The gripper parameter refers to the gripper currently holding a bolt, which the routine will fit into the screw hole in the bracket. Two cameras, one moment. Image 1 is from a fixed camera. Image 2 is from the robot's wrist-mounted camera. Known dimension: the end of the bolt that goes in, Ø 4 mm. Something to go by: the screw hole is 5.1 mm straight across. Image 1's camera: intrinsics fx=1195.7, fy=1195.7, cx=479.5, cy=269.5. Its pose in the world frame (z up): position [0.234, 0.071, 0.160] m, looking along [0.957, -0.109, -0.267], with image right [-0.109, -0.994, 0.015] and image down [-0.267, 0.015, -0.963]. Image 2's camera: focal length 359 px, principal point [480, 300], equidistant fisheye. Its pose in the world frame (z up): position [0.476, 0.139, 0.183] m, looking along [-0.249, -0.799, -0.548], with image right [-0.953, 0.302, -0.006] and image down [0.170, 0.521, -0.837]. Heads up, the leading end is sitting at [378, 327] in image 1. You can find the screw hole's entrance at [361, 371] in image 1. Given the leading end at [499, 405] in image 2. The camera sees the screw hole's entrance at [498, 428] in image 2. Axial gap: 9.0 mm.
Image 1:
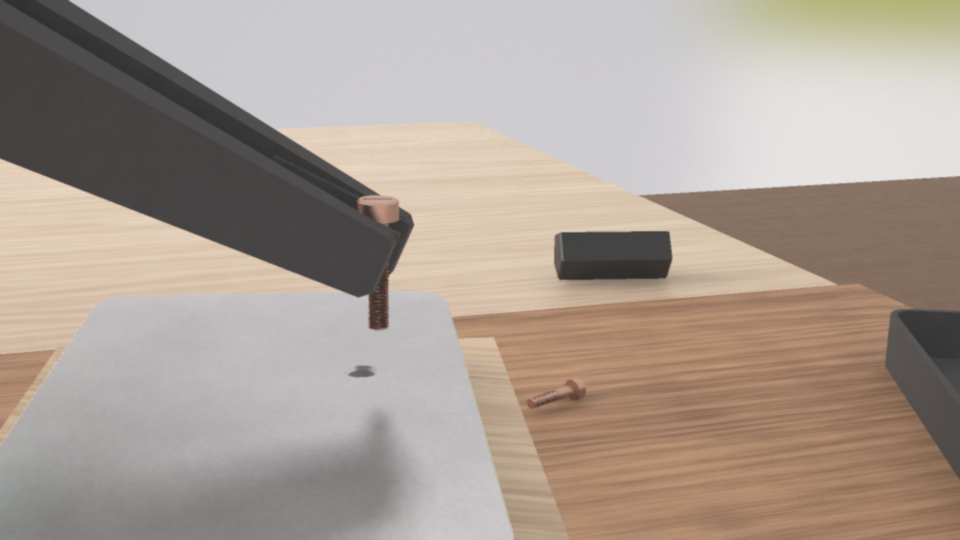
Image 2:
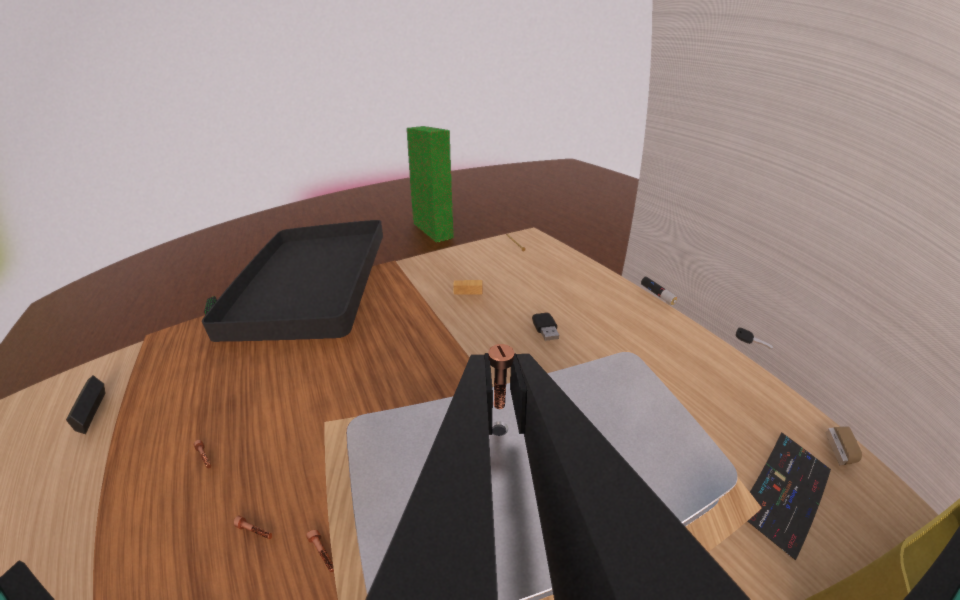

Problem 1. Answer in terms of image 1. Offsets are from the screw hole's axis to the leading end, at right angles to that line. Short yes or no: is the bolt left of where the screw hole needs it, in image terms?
No
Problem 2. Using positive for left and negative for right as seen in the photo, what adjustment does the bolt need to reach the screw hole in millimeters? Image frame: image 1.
+3.2 mm
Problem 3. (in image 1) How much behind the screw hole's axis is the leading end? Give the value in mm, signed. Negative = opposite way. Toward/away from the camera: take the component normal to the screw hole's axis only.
-0.9
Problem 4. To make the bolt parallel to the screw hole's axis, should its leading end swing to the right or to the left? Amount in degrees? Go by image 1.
0°
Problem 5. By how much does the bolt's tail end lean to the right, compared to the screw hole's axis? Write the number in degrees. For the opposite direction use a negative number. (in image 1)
0
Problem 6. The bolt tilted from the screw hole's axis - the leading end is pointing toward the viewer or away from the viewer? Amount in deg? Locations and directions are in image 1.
0°
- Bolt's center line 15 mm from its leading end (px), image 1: [378, 249]
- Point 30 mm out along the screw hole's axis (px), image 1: [359, 216]
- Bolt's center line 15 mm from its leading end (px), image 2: [500, 374]
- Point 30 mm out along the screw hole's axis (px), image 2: [502, 367]
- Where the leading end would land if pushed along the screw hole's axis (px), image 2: [498, 421]
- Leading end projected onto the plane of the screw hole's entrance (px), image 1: [378, 372]
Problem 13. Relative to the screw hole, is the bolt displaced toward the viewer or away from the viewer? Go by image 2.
Away from the viewer
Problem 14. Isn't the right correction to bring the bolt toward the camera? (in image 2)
Yes
